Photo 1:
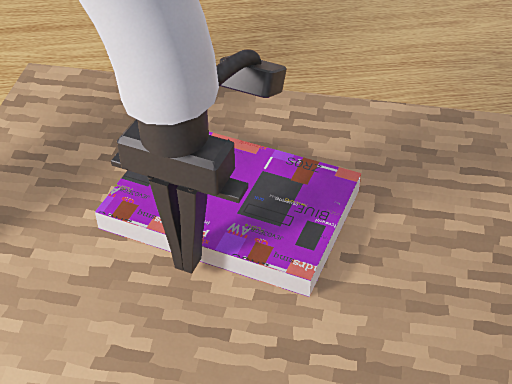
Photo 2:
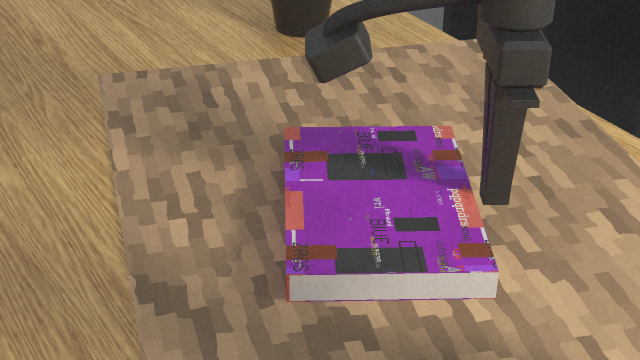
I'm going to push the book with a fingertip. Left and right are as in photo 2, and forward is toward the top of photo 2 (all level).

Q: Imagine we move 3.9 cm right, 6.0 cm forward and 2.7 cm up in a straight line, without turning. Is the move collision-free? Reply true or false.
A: true
